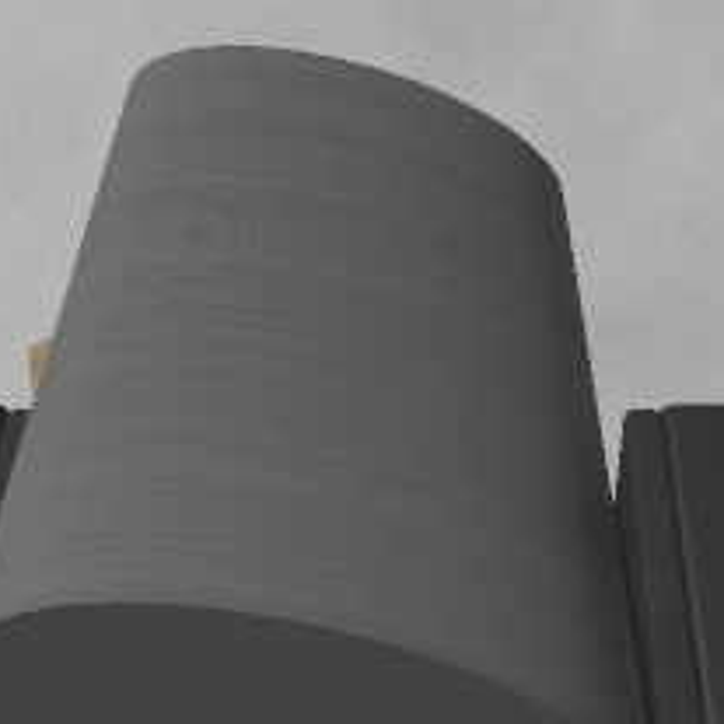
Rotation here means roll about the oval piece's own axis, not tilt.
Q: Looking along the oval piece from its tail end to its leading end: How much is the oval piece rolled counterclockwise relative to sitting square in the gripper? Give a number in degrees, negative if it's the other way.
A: -18.1

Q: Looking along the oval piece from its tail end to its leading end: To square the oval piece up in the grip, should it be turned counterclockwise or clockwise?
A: counterclockwise

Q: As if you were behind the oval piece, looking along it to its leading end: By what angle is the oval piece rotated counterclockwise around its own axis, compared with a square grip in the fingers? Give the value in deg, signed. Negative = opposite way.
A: -18.1

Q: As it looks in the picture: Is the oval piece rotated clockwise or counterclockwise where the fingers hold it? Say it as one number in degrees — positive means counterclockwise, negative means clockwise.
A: -18.1
